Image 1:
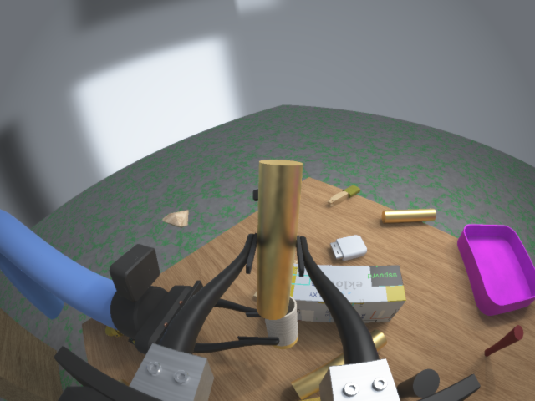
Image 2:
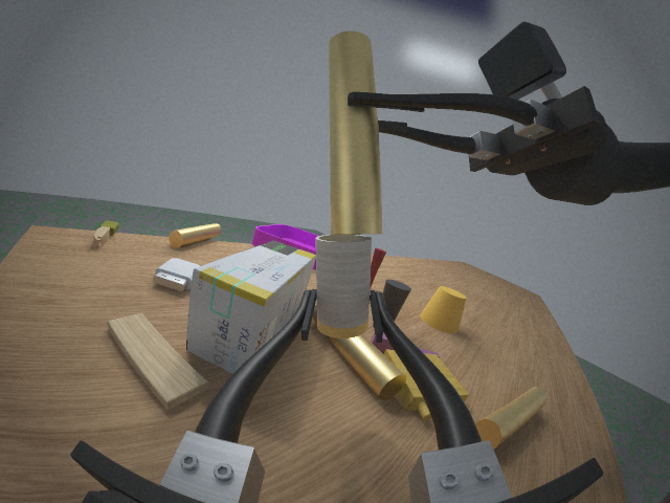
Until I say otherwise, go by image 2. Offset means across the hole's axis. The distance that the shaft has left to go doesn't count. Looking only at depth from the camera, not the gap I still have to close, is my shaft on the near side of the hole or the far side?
It's on the near side.
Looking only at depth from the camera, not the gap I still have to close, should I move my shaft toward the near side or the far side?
Toward the far side.
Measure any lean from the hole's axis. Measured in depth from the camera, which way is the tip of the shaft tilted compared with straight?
Toward the camera
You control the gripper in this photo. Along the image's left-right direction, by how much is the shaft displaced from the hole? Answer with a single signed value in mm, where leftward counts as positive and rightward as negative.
-6.0 mm
